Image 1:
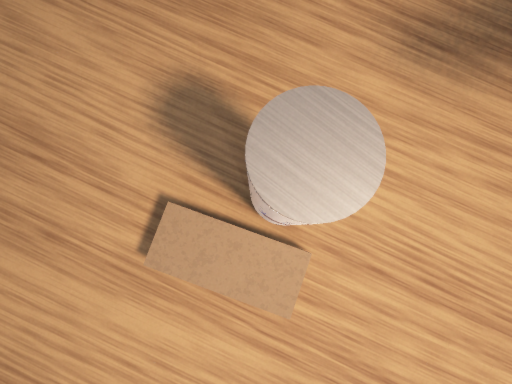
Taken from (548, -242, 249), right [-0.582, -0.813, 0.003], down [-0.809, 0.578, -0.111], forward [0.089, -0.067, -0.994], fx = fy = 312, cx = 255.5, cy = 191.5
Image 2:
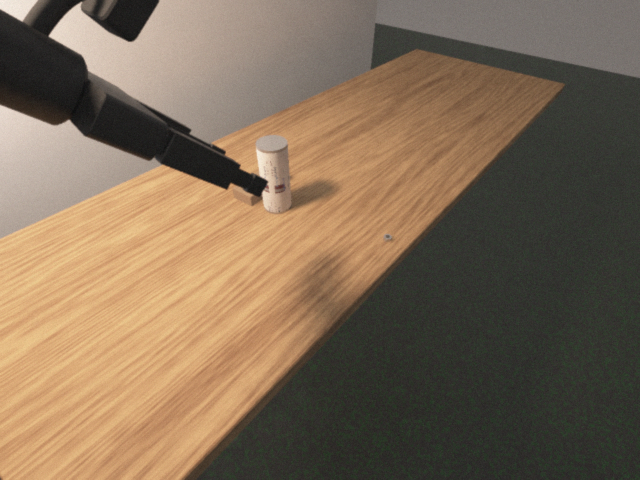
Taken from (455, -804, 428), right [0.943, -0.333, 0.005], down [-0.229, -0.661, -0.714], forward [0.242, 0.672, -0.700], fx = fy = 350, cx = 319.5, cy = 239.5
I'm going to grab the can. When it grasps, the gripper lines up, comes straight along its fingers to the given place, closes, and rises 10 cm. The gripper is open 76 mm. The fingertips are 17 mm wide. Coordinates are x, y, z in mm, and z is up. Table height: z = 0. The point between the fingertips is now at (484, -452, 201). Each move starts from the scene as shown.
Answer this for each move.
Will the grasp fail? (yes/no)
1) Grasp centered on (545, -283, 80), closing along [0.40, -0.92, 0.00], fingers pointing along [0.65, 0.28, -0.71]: no
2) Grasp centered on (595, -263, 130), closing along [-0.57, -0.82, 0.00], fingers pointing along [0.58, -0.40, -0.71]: yes
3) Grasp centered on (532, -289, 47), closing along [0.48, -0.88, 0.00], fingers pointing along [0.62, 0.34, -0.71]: yes
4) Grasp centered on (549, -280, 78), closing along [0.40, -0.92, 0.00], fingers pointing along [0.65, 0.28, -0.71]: no
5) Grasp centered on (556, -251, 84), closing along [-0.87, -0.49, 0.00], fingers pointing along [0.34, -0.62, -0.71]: yes
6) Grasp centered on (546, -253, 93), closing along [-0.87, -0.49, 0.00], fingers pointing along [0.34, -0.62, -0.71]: yes
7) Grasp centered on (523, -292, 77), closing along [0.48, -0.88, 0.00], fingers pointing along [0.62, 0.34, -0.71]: yes
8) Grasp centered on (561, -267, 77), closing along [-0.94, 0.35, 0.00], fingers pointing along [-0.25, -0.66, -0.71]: no
